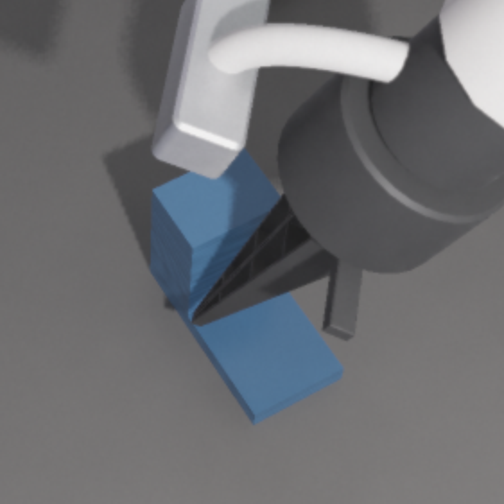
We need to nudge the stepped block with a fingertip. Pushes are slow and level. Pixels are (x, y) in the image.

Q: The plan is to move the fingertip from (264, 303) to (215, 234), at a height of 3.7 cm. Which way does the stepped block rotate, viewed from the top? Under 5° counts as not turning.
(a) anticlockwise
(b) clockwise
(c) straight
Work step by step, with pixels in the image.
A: In the image, it goes mostly up.
The center of mass is at (224, 259). Projected to the push's height, it's at (225, 248).
The push's line passes through the center of mass.
Pushing up, through the center of mass, slides it with almost no turn.
Answer: c
